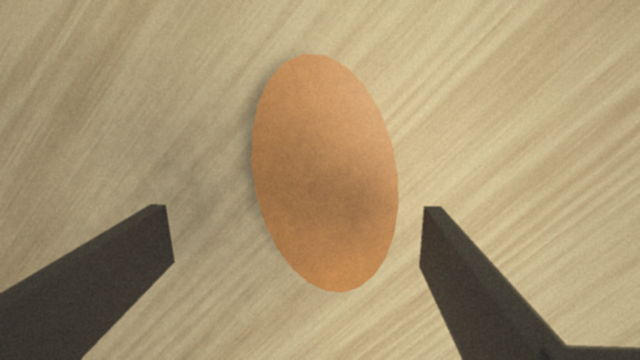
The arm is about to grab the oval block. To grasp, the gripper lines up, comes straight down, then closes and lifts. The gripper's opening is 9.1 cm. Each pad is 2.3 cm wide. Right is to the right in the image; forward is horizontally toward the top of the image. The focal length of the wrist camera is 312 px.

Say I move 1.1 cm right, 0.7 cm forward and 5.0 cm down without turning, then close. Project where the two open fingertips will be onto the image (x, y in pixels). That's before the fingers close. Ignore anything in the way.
(240, 179) and (418, 179)

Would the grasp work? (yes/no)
yes
